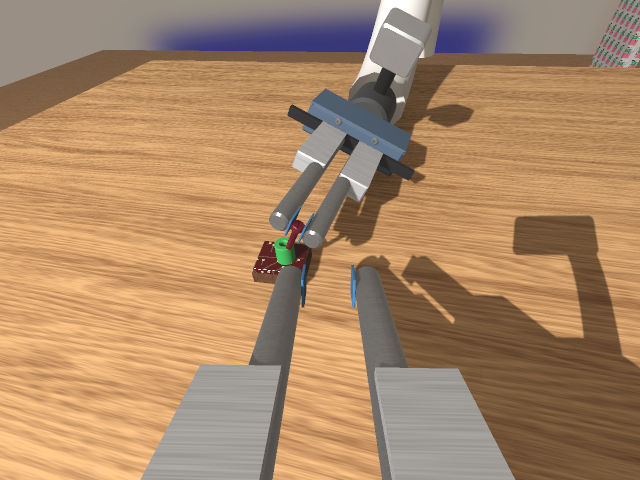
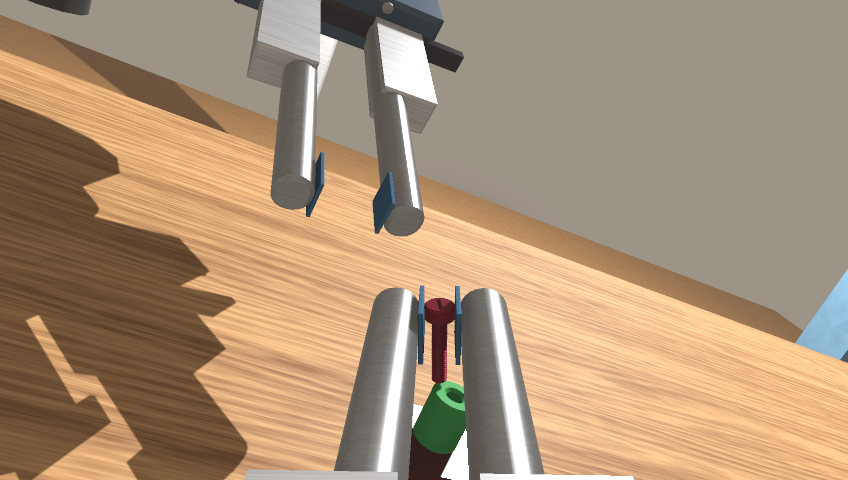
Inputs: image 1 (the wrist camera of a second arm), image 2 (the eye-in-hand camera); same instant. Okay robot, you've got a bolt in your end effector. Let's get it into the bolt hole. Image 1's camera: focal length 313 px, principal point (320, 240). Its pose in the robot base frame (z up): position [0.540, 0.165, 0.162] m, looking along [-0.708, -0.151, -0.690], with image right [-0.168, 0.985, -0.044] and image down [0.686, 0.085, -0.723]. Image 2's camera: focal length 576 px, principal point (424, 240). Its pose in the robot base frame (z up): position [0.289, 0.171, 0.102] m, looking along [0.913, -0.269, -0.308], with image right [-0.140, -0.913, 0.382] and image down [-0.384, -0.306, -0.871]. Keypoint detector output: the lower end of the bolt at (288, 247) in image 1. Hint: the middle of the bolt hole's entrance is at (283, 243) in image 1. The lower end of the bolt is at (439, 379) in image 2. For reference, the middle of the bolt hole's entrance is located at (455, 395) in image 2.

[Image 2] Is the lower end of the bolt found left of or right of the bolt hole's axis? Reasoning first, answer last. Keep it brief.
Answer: Tip at (439, 379), bolt hole at (455, 395)
Gap along the axis ≈ 0.9 mm
Pushed straight in, it lands at (437, 381)
Its miss has a component of 21.9 px left
Scale that way ≈ 3.96 px/mm
Offset = 21.9 / 3.96 = 5.5 mm
=> Left
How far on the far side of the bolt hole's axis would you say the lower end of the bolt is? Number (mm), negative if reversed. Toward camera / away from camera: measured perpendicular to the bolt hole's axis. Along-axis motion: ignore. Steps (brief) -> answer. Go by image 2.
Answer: Image 2: tip at (439, 379), bolt hole at (455, 395)
Image 1: tip at (288, 247), bolt hole at (283, 243)
Let g be the gap along the axis, d the offset away from image 2's camera, and s the offset to the right in image 2
s ≈ -5.5 mm
In image 2 it looks 1.6 mm out along the axis: 0.86 g + 0.5 d + 0.01 s = 1.6
In image 1 it looks -3.0 mm out along the axis: 0.73 g - 0.47 d + 0.5 s = -3.0
Solving: g = 0.8 mm, d = 1.9 mm
=> 1.9
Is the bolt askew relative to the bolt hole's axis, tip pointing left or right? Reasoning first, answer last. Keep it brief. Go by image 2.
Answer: Tip at (439, 379)
20 mm back along its center line: (439, 310)
If it were straight, that would be at (470, 314)
The difference has a component of 29.5 px left
At about 4.09 px/mm, that's 29.5 / 4.09 = 7.2 mm
Its back end leans asin(7.2 / 20) = 21° that way, so its tip points right
=> Right
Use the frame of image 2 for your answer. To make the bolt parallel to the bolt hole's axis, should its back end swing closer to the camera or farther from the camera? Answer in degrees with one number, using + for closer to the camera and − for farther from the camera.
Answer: -9
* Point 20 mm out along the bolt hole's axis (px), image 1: (279, 218)
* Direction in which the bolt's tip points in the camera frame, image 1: [-0.34, 0.62, 0.71]
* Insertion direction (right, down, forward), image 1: [0.04, 0.72, 0.69]
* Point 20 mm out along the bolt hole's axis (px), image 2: (488, 330)
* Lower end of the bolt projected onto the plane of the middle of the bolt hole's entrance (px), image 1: (288, 248)
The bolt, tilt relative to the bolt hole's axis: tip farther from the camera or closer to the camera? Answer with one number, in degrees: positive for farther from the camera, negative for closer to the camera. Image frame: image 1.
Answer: 10
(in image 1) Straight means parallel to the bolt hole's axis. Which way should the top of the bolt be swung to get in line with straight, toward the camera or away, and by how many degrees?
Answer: Away from the camera, 10°
